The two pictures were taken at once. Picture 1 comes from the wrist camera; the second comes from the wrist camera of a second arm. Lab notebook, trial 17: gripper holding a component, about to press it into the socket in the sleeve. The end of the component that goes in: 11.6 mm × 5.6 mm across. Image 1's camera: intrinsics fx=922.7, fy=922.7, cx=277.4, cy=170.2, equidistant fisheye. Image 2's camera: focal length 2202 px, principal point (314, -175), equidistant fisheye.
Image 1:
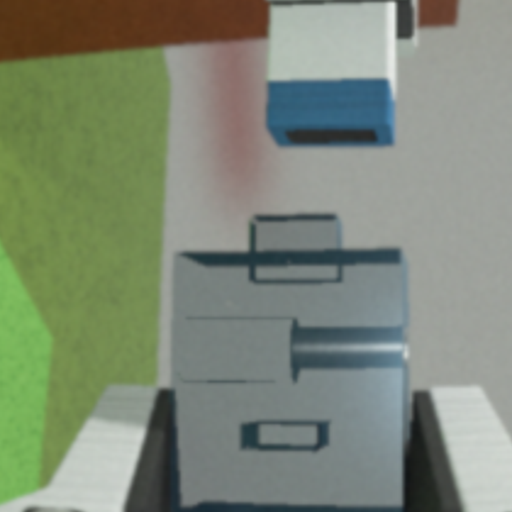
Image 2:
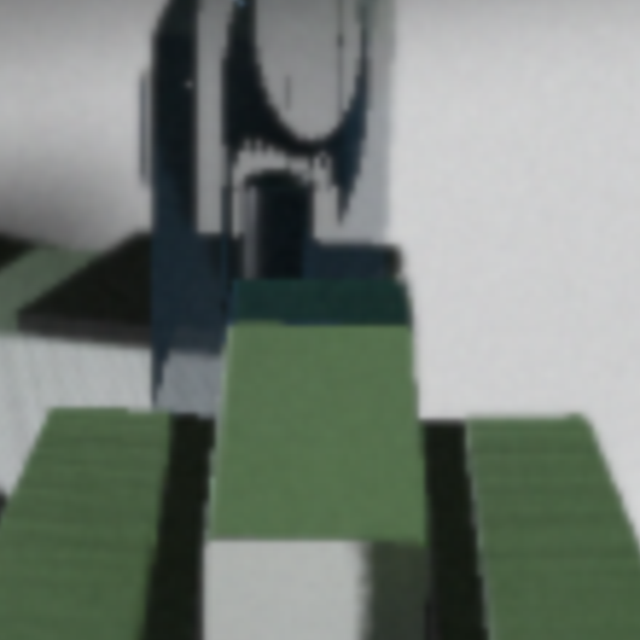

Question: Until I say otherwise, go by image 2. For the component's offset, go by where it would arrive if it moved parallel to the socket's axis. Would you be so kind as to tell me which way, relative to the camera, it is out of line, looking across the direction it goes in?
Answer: Toward the camera

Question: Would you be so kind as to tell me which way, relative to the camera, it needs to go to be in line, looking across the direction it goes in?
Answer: Away from the camera

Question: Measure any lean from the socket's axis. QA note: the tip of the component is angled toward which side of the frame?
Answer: Left

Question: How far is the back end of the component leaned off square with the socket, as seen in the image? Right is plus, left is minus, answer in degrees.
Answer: 2°

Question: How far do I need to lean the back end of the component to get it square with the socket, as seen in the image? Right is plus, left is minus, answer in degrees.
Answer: -2°

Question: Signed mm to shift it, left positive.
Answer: -4.0 mm

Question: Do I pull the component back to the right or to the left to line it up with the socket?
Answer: right

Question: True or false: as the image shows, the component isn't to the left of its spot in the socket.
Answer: False
